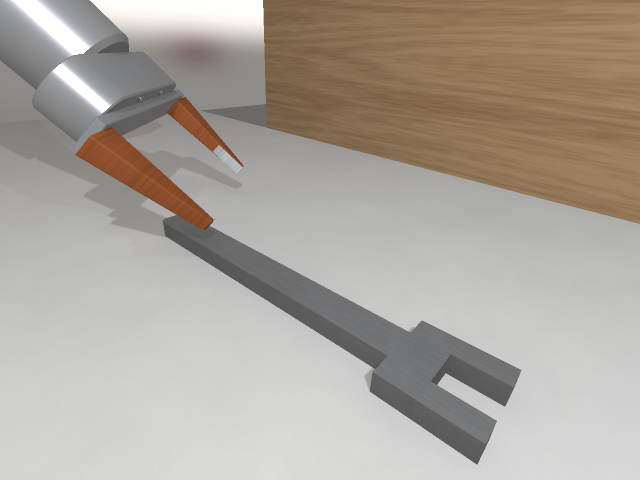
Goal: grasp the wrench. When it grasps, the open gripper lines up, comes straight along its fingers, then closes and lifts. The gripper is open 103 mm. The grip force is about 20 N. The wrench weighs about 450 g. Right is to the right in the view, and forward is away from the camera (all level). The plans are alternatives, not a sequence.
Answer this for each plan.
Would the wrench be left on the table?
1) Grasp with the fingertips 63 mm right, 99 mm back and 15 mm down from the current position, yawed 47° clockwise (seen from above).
No.
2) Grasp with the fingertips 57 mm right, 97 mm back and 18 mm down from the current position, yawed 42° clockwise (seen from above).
No.
